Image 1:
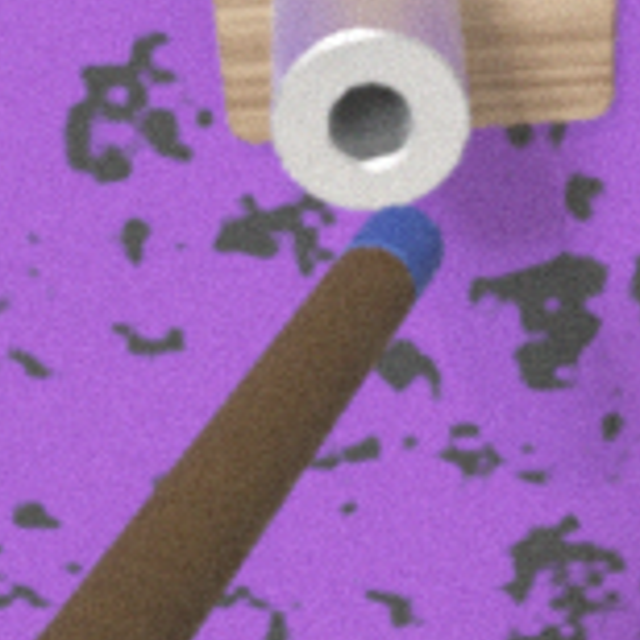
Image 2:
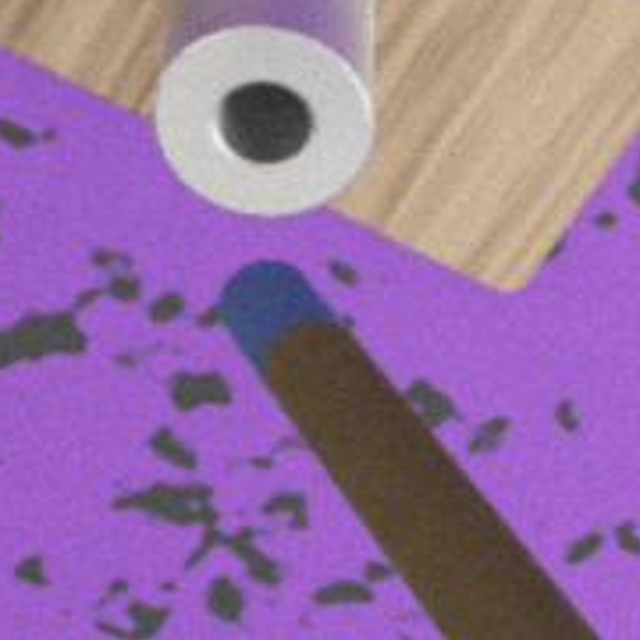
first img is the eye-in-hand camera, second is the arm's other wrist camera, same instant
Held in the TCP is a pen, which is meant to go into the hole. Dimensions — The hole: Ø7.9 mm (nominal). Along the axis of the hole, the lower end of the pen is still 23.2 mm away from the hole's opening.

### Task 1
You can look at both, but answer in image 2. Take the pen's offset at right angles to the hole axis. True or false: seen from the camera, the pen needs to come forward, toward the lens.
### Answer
True
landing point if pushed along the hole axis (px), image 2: (271, 158)
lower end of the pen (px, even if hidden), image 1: (404, 243)
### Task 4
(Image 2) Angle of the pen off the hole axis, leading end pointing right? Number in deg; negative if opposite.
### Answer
-19
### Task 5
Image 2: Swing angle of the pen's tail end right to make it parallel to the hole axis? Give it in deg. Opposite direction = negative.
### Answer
-19
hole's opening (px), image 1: (370, 125)
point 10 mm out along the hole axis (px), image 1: (373, 183)
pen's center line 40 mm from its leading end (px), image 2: (462, 561)
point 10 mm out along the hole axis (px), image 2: (259, 180)
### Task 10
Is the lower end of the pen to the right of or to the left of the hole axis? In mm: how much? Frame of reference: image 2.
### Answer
right, 0.8 mm
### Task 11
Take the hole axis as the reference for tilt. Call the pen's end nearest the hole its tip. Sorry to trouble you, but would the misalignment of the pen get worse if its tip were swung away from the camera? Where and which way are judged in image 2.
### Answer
Yes
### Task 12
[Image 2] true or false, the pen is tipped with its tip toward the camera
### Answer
false
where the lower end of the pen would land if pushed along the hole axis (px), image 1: (396, 104)
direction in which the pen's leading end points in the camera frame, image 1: [0.26, -0.51, 0.82]
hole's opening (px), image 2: (264, 126)
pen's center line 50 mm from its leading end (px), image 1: (230, 483)
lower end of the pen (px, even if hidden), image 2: (261, 296)
